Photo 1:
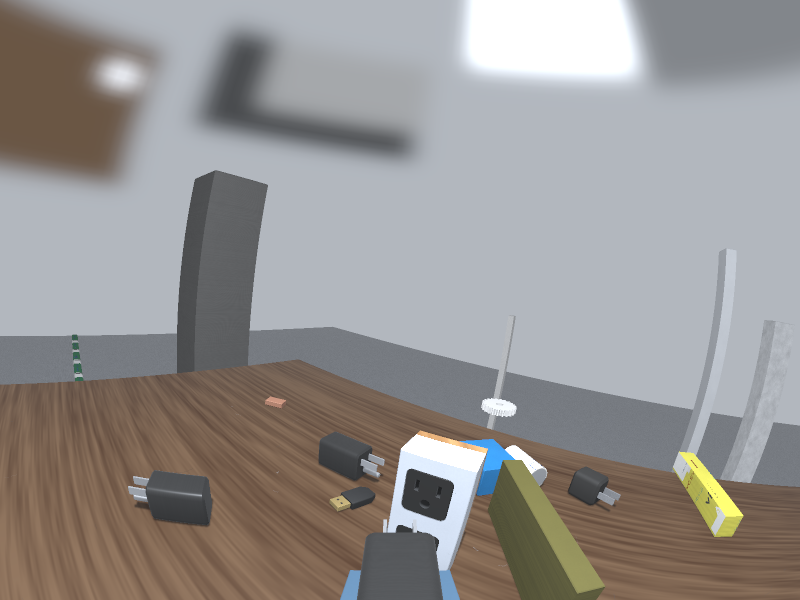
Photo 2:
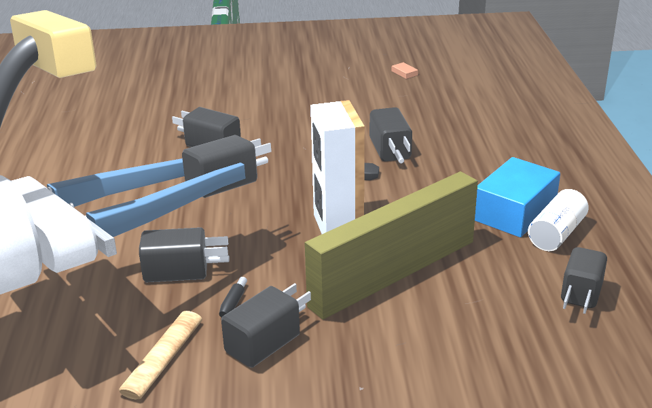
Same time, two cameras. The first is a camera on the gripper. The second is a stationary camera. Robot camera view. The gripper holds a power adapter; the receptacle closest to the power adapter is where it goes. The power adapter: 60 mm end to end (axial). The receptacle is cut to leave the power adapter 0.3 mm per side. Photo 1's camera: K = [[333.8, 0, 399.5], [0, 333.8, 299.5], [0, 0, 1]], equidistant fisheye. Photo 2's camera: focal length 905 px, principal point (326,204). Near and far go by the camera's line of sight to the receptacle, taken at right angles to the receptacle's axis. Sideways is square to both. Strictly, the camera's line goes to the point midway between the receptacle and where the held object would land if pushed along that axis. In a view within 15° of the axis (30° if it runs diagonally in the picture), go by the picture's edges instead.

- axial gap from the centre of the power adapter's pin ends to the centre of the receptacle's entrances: 0.0368 m
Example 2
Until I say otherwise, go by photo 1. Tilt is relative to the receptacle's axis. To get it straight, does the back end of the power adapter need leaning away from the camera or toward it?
Away from the camera
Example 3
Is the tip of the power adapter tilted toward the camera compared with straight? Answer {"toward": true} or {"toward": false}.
{"toward": false}
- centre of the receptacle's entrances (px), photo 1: (426,496)
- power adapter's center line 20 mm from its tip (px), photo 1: (399,561)
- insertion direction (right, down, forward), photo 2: [0.97, -0.13, 0.18]
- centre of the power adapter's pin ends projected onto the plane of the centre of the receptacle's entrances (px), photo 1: (428,494)
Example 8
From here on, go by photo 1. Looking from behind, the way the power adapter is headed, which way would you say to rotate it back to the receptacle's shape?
Clockwise.
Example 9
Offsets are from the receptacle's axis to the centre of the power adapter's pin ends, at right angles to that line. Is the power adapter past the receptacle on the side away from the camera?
No
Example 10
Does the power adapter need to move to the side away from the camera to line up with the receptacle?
Yes
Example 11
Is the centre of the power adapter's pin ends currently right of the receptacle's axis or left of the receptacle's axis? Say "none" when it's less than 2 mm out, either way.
none
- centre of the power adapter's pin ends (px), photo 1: (399,532)
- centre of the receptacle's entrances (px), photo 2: (316,147)
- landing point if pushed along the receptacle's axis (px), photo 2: (317,145)
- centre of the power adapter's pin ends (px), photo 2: (266,151)
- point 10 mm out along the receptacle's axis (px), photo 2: (303,148)
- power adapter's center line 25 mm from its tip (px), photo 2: (236,160)
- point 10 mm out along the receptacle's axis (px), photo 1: (419,505)
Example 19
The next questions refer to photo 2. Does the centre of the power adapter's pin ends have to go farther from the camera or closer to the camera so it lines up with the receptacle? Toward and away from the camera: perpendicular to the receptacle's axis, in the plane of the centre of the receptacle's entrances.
farther
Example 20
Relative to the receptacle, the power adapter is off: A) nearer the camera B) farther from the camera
A
